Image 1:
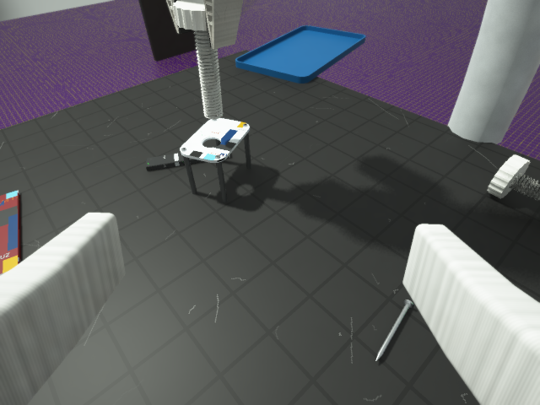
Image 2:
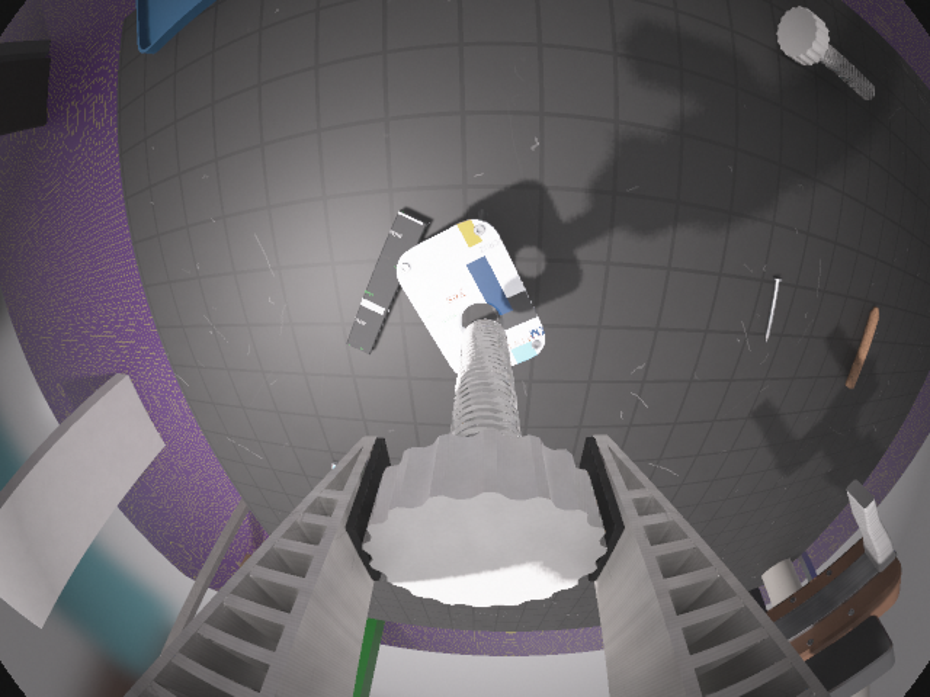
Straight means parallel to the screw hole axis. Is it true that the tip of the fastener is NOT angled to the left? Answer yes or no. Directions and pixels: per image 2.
no

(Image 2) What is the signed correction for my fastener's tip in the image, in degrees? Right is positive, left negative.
2°

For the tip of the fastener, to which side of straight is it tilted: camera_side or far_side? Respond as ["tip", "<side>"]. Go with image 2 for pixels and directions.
["tip", "far_side"]

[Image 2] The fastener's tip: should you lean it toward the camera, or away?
toward

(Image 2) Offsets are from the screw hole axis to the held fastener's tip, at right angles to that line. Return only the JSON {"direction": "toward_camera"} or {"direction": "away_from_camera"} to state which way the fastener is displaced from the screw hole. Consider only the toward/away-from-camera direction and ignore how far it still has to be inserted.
{"direction": "toward_camera"}

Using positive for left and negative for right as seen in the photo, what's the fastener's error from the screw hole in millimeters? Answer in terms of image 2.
-2 mm
